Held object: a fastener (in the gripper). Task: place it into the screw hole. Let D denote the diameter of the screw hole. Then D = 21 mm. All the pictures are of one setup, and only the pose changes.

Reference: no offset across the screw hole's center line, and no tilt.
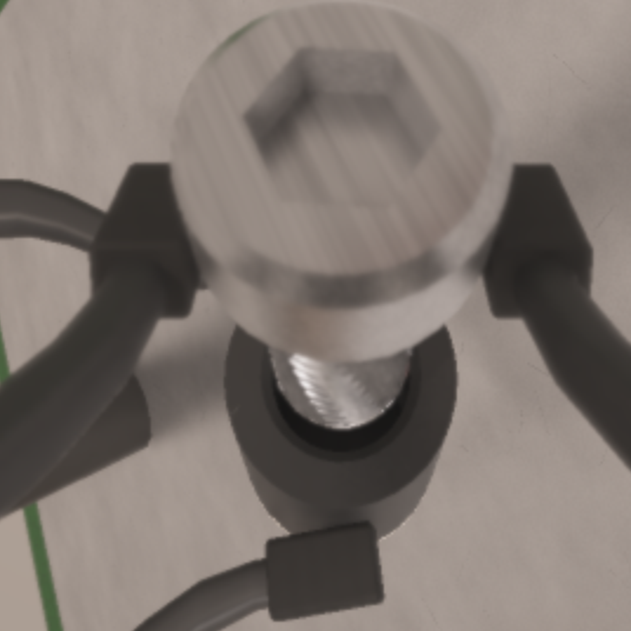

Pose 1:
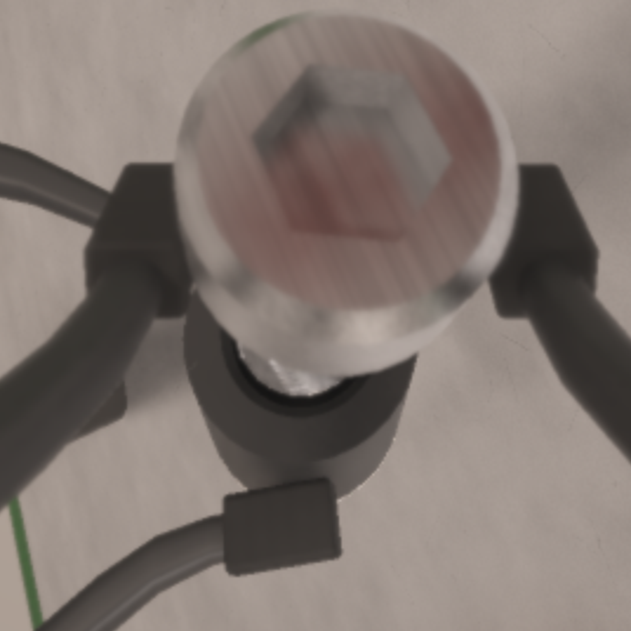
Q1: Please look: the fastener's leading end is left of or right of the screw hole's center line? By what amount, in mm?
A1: left, 0.1 mm

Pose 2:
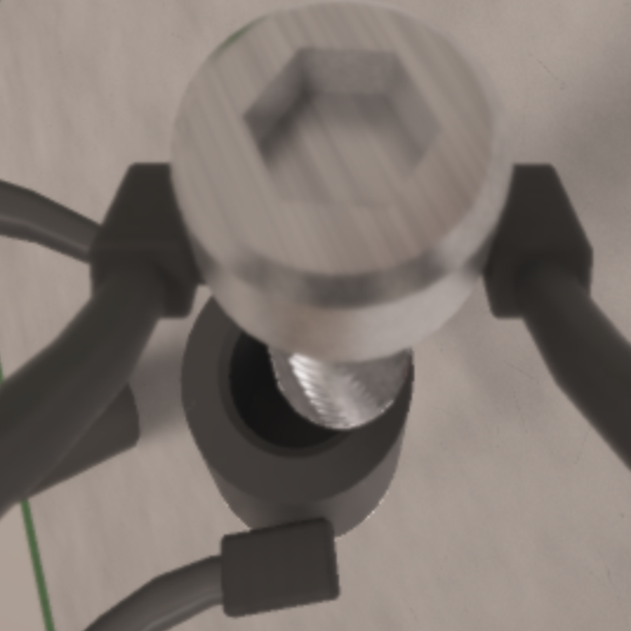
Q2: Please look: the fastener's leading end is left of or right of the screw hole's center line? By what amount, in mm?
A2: right, 6.4 mm

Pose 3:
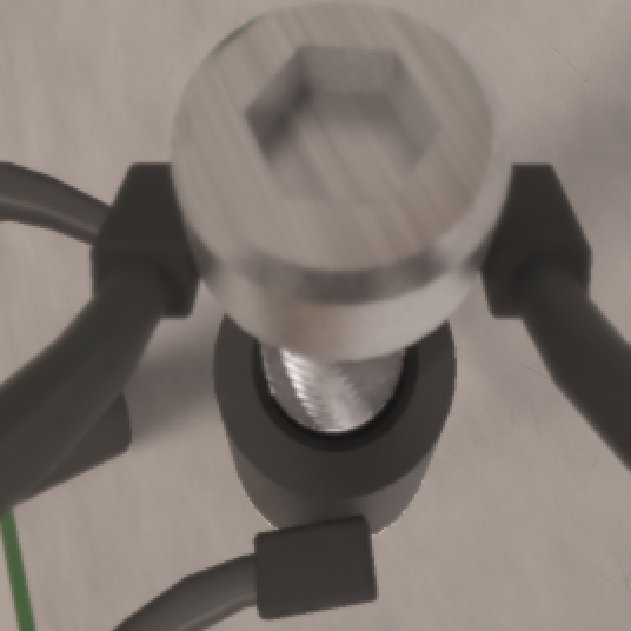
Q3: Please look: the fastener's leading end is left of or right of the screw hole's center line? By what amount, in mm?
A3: left, 0.4 mm

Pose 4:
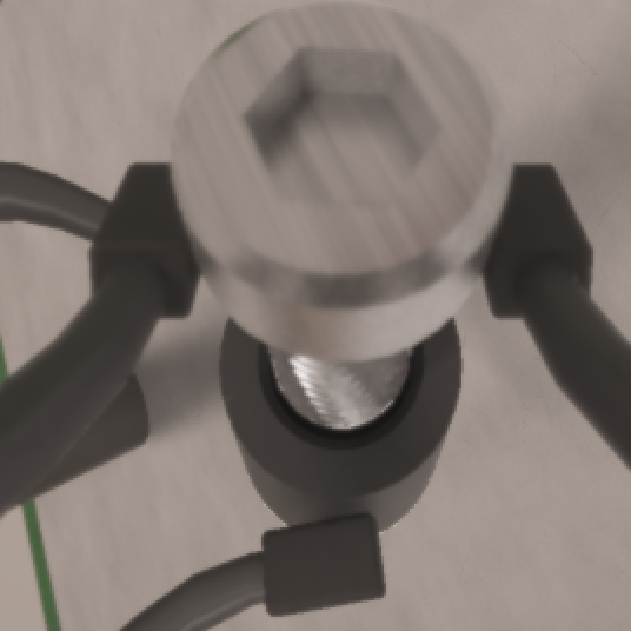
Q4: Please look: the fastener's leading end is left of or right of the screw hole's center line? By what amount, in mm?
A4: 0.0 mm

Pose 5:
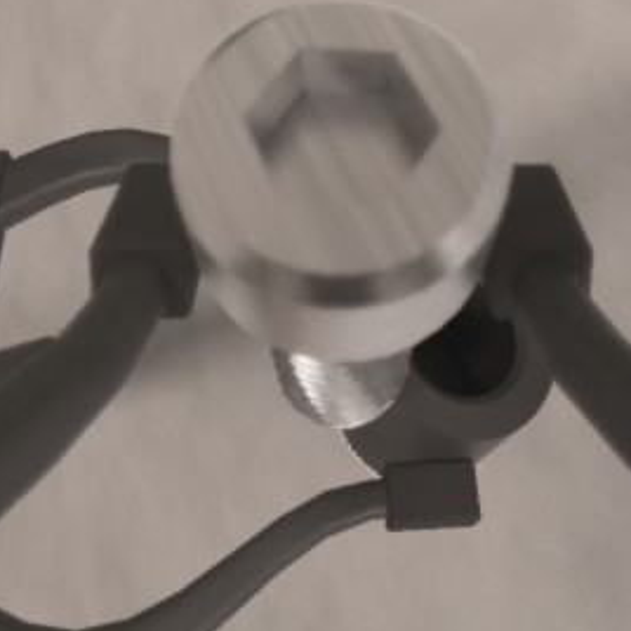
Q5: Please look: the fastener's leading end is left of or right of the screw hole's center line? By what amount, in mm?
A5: left, 27.7 mm

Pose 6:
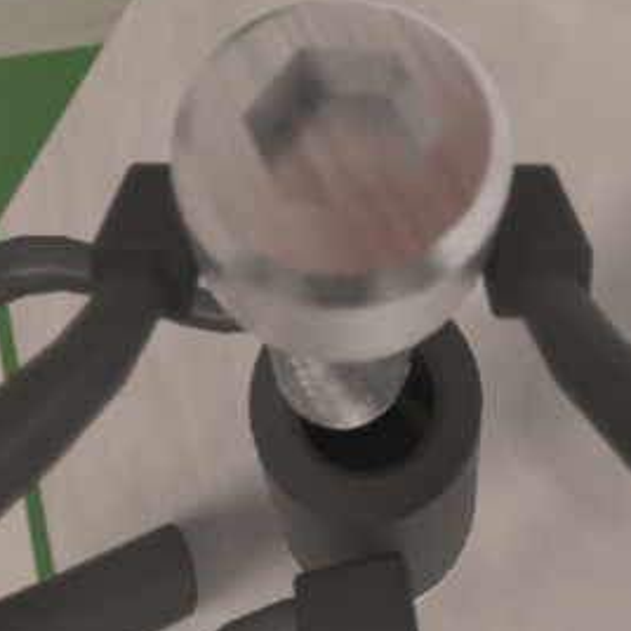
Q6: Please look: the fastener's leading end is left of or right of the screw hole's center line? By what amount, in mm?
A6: left, 2.8 mm

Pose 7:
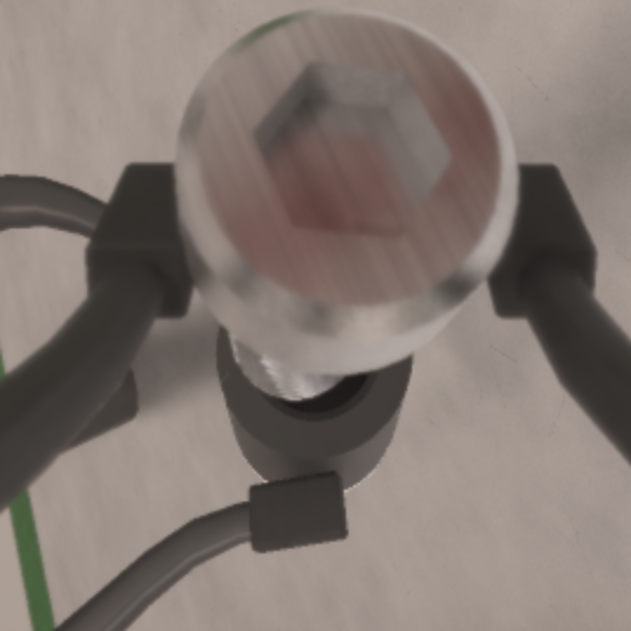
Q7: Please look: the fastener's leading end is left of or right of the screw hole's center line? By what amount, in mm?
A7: left, 2.8 mm
